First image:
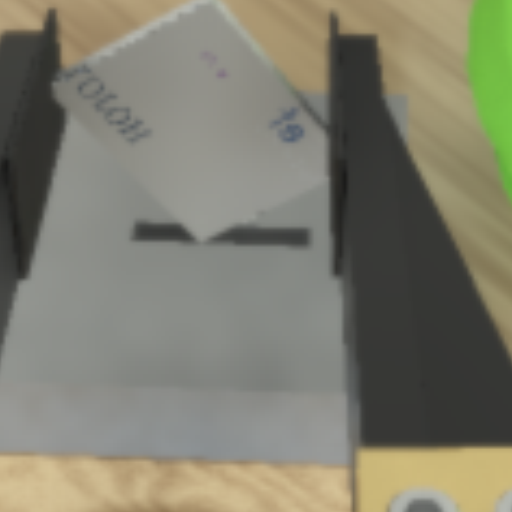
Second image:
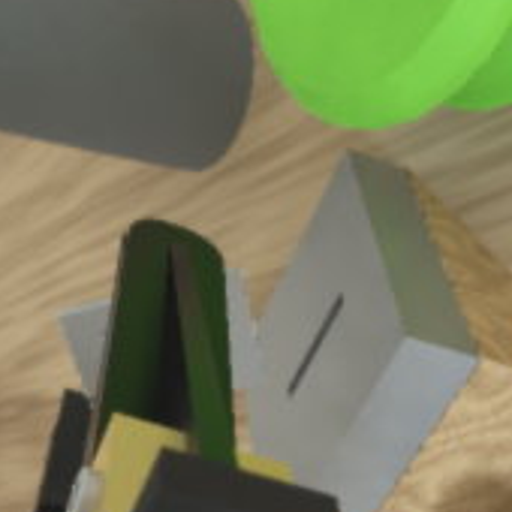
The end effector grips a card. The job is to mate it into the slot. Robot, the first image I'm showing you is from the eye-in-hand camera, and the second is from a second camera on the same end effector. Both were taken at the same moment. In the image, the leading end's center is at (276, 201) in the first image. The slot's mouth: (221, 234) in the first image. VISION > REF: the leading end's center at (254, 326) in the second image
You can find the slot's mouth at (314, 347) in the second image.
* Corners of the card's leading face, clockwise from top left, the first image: (201, 232), (354, 157), (355, 168), (201, 243)
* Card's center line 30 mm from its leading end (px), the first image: (136, 50)
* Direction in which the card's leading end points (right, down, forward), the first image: [0.50, 0.63, 0.59]
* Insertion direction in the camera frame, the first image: [-0.04, 0.80, 0.59]
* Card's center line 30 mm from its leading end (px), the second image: (89, 367)
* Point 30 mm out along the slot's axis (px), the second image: (170, 306)
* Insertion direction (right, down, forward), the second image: [0.92, 0.26, 0.30]
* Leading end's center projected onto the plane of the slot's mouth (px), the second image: (343, 352)
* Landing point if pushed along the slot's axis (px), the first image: (278, 298)
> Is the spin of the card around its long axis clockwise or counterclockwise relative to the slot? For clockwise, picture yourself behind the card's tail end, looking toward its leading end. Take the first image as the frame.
Counterclockwise
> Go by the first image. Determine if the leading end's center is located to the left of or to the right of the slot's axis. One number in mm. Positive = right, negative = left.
7.8
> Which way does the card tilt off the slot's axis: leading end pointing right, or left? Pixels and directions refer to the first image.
Right
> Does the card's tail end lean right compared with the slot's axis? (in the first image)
No
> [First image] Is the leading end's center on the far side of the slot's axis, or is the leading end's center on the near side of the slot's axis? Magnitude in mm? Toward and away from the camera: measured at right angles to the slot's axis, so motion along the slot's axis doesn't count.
Near side, 14.0 mm
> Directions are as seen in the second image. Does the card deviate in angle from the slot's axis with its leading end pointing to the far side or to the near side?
Near side
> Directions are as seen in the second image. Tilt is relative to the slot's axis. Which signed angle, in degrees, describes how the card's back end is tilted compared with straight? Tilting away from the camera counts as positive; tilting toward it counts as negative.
+14°
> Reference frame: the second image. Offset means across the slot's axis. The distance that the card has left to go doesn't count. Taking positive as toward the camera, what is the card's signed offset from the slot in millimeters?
+16.0 mm
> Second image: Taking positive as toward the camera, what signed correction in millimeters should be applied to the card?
-16.0 mm
